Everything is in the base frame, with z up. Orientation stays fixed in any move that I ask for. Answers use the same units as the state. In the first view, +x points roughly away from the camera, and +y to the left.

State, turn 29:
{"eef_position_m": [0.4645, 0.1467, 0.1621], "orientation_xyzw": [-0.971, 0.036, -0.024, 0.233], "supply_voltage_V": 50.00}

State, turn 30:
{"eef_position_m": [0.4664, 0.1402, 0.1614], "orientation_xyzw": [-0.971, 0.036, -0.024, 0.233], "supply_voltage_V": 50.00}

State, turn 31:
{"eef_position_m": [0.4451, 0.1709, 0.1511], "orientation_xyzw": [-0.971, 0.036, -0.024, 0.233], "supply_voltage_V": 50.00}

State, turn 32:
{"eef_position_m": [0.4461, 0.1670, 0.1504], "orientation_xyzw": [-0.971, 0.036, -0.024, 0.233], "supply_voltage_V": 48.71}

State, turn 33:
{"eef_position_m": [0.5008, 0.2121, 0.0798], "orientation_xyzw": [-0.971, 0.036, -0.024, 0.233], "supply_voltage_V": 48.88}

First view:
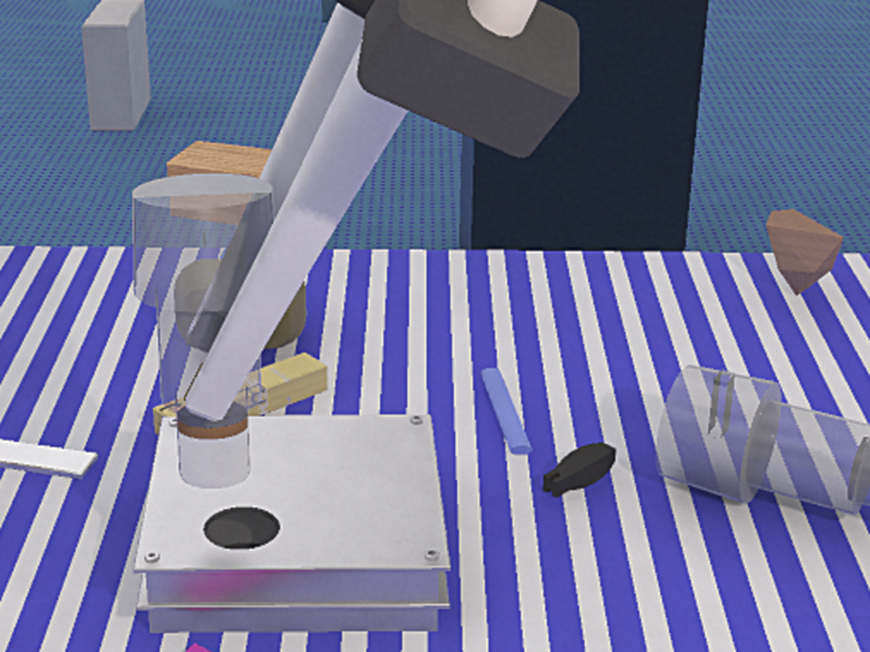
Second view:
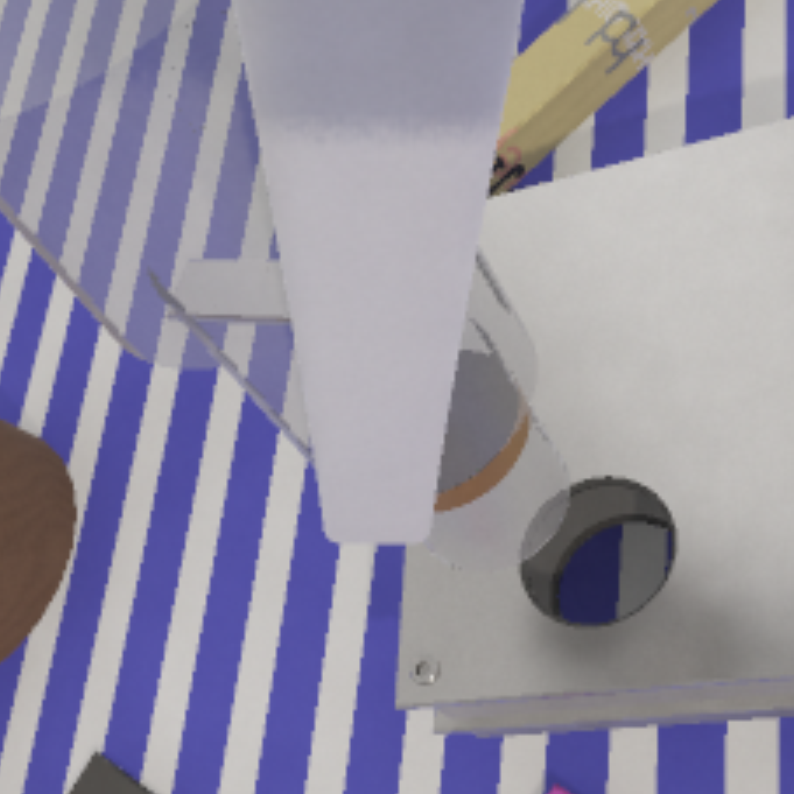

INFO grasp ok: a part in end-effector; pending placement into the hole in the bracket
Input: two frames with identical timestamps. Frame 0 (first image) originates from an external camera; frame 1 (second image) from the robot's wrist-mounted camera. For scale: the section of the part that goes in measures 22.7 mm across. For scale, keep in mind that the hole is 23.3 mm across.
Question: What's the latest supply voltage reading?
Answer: 48.88 V

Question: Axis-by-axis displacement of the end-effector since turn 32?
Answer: [0.0547, 0.0451, -0.0706]

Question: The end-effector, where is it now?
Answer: [0.5008, 0.2121, 0.0798]
